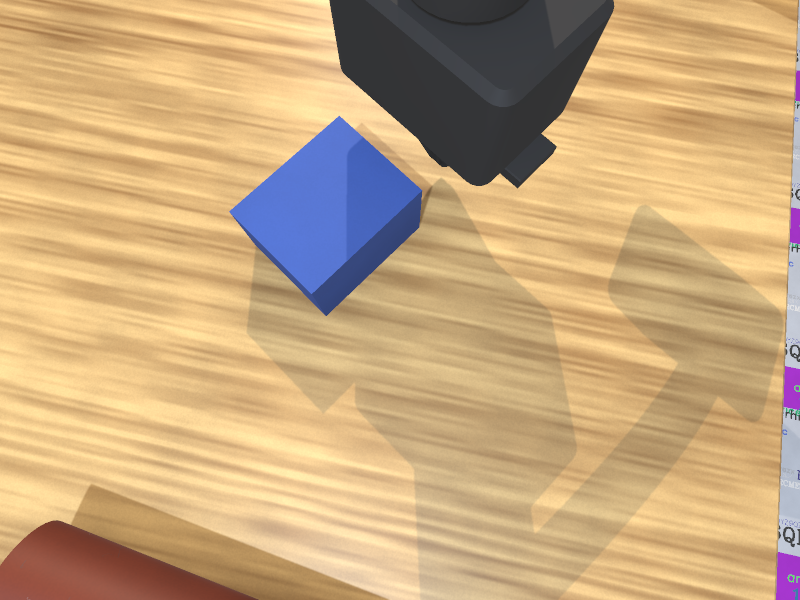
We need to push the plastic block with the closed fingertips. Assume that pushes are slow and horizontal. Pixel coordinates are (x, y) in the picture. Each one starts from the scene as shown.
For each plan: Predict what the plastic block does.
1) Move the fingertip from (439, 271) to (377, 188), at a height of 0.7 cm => It slides, and turns counterclockwise by about 55° (seen from above).
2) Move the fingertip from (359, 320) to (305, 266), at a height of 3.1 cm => It slides, and turns clockwise by about 25° (seen from above).
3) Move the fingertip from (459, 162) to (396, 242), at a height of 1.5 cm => It slides, and turns clockwise by about 15° (seen from above).
